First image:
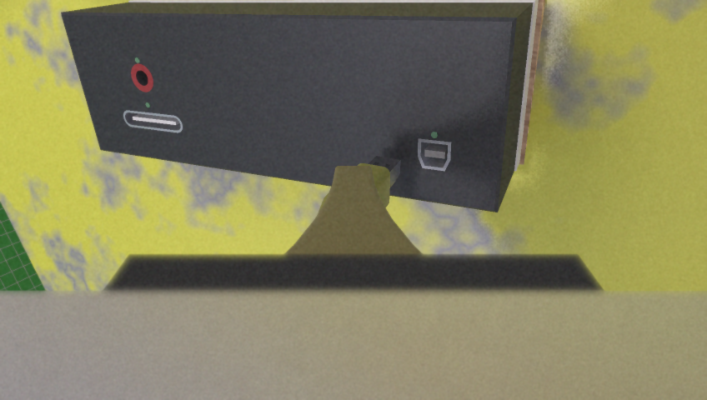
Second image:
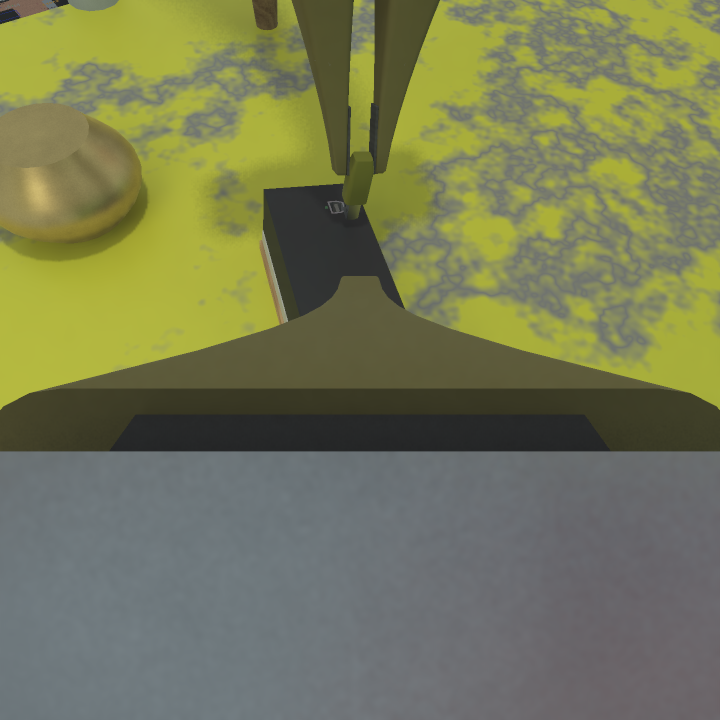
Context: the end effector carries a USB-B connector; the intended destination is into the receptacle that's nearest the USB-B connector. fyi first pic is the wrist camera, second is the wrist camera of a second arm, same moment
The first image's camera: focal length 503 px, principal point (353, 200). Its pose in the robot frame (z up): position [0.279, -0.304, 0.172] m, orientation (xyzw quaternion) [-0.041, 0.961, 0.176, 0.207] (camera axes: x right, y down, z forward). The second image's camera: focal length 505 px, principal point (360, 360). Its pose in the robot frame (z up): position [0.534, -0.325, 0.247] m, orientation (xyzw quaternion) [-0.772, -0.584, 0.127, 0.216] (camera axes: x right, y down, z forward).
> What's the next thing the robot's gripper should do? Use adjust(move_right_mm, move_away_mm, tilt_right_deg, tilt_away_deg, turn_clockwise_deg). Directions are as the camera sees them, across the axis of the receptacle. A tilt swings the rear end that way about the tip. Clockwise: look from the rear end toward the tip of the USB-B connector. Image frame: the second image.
adjust(-8.7, 10.3, 0, 0, -2)
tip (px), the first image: (388, 168)
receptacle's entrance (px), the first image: (433, 155)
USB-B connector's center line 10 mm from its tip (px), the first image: (376, 181)
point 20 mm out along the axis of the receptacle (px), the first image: (413, 181)
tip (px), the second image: (350, 215)
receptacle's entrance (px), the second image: (337, 206)
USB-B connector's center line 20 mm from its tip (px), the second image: (356, 187)
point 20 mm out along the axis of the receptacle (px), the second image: (341, 179)
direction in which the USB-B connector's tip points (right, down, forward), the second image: [-0.17, 0.51, 0.84]
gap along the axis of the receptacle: 5 mm
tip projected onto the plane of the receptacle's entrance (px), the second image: (349, 222)
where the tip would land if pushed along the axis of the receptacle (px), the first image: (394, 161)
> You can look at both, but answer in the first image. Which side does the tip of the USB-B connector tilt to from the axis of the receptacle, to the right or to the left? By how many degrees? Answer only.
0.3° left
